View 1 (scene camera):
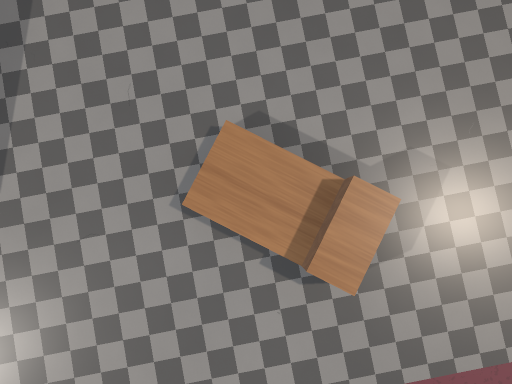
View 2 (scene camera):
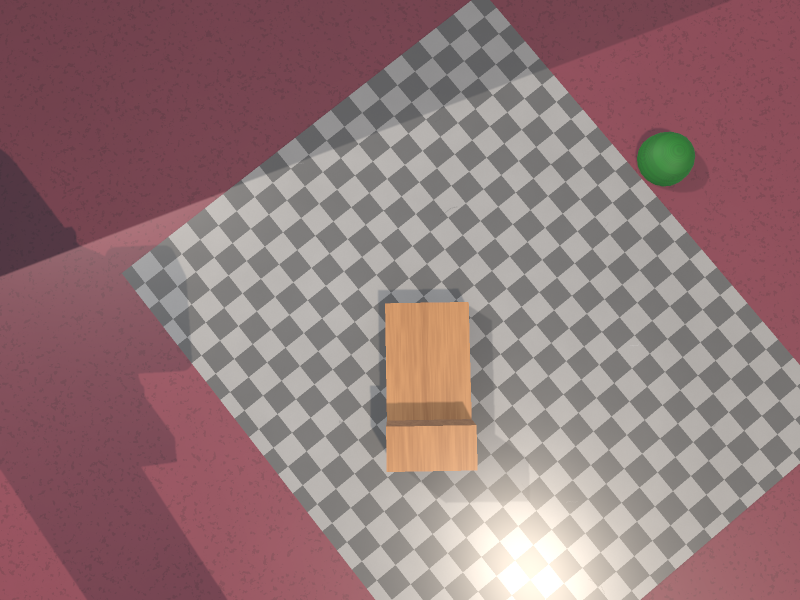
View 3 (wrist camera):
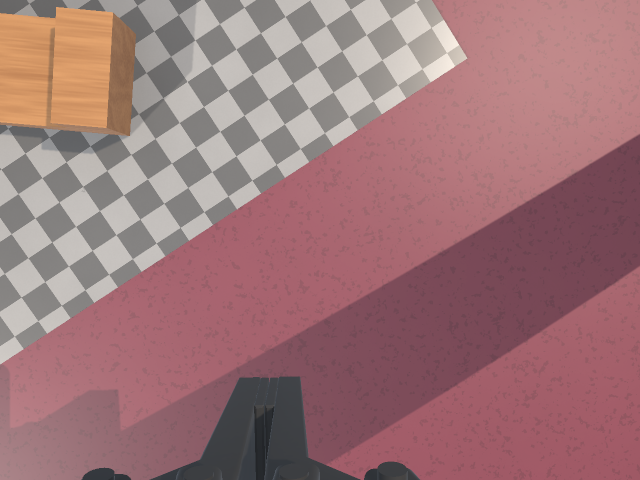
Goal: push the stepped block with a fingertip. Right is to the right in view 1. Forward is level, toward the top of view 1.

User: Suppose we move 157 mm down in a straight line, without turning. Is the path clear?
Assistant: Yes
